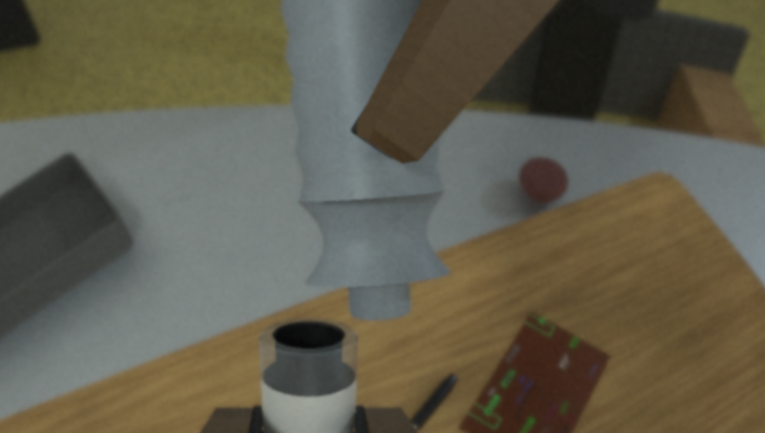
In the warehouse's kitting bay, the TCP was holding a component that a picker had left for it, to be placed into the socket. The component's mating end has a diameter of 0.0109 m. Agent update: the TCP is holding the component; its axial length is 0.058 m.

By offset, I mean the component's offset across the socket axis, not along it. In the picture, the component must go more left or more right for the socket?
More left
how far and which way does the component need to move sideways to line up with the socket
12 mm left
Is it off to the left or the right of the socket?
right
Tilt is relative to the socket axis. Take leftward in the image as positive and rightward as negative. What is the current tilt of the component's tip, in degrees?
-6°
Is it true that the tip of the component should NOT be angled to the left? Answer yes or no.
no
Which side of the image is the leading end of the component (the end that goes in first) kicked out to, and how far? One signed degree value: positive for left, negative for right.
-6°
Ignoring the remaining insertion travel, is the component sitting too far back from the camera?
Yes.
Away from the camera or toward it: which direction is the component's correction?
Toward the camera.
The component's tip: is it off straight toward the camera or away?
Toward, by 7°.
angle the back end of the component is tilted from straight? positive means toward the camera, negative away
-7°
